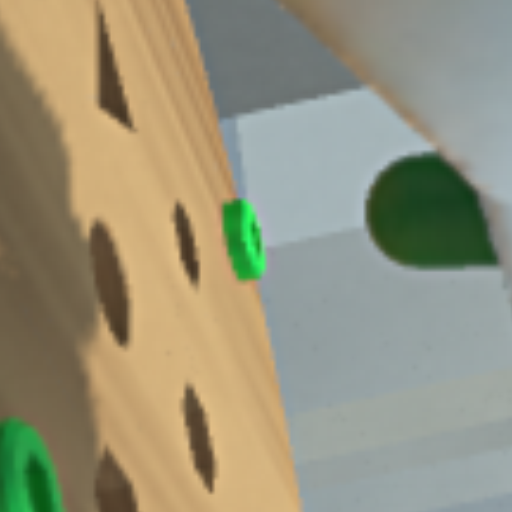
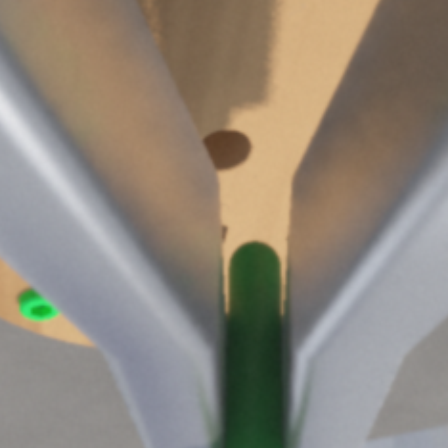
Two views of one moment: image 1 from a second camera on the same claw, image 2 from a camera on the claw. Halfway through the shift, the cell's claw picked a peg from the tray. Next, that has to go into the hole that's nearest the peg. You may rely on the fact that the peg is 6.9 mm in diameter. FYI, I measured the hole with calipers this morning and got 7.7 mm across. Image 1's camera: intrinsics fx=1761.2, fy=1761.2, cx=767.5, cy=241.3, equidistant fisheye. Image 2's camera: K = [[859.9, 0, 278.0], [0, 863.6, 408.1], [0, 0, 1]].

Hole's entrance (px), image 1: (112, 282)
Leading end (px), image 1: (366, 213)
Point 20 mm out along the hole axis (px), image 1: (439, 210)
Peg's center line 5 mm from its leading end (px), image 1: (450, 210)
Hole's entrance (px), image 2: (224, 151)
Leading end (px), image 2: (255, 246)
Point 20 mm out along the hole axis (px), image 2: (252, 271)
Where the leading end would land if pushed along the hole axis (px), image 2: (232, 153)
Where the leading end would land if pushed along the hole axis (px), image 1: (114, 269)
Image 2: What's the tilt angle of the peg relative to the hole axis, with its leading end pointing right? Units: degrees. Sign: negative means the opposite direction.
11
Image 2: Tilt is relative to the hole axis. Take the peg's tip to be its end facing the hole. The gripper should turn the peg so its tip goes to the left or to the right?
So the tip goes to the left.
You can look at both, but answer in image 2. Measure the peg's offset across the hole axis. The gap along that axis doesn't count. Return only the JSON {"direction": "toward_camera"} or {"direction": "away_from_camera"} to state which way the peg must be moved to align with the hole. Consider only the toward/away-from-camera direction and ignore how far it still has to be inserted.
{"direction": "toward_camera"}
